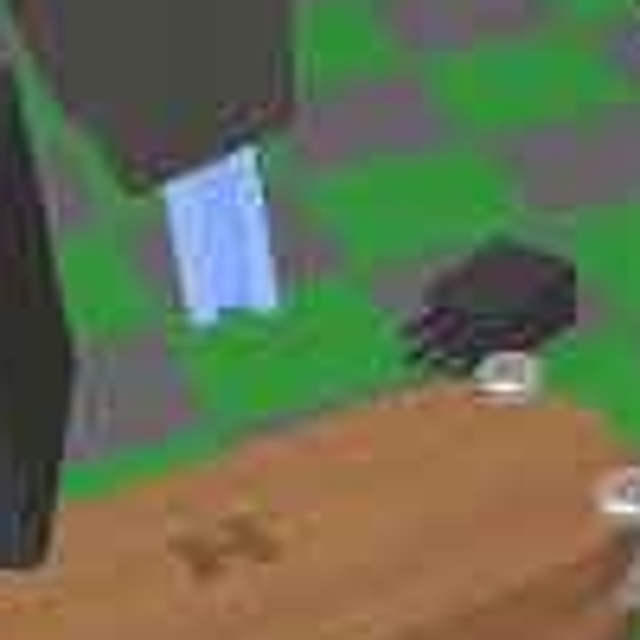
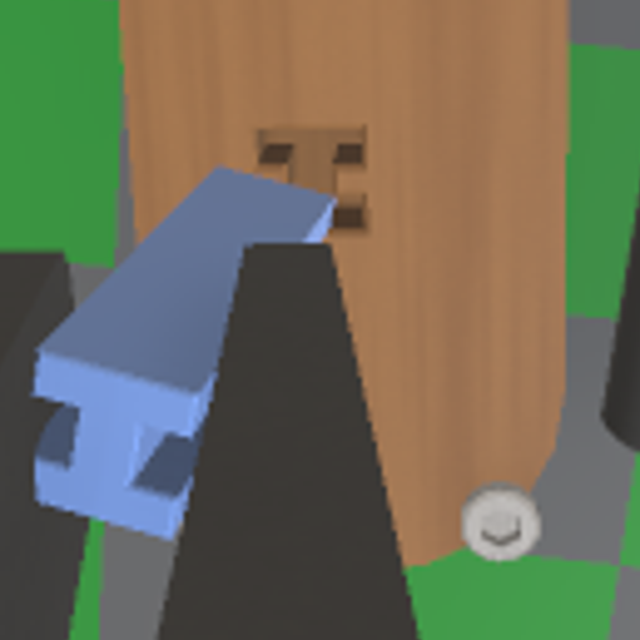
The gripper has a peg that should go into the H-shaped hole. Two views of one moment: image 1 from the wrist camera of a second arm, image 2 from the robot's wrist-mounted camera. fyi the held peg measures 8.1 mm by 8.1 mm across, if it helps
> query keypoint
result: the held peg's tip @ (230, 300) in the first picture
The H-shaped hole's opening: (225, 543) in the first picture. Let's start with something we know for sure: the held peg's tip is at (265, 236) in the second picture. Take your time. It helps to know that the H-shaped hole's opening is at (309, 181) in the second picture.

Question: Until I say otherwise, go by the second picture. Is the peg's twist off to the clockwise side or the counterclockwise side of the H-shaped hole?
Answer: clockwise
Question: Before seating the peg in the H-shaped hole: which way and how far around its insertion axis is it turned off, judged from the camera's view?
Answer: clockwise 13.9°
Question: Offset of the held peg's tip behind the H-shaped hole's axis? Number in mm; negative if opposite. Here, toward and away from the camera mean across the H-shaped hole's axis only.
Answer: -3
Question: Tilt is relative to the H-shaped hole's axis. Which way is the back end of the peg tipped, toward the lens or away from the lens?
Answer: Away from the lens
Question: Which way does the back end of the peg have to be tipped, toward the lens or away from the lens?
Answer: Toward the lens
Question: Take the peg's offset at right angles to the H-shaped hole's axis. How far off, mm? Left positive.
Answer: 2 mm
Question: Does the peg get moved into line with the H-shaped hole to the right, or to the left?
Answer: right
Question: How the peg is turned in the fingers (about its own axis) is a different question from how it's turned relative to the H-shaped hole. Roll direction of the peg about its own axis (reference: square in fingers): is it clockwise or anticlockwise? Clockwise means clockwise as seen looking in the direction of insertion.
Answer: clockwise
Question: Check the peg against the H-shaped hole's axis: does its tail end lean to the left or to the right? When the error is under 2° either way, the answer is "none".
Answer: left
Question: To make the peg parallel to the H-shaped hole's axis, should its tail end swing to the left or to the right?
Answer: right
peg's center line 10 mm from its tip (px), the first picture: (213, 202)
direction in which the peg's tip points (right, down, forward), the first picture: [0.10, 0.88, 0.47]
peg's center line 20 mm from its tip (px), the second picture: (179, 348)
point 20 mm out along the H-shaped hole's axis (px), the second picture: (283, 259)
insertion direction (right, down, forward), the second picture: [0.05, -0.31, 0.95]
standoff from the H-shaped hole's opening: 27 mm
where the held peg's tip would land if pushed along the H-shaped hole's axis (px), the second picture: (303, 135)
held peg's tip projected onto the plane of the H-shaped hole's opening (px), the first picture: (259, 529)
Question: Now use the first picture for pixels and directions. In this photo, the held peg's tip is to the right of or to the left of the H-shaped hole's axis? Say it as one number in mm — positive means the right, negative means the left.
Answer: 4
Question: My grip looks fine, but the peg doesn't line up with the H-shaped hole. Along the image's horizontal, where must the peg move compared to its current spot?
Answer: To the left of it.
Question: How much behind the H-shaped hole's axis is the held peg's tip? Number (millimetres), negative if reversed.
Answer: 2
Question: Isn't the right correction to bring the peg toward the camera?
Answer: Yes
